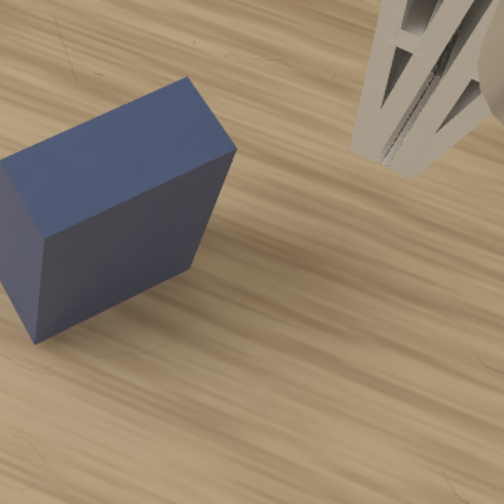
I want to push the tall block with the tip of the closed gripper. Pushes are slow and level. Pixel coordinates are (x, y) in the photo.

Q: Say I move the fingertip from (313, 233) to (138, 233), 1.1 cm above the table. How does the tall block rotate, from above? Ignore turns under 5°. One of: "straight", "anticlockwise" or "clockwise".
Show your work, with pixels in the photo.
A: In the photo, it goes mostly left.
The center of mass is at (105, 220). Projected to the push's height, it's at (97, 261).
The push's line passes above the center of mass.
Pushing left, above the center of mass, turns it counterclockwise.
Answer: anticlockwise
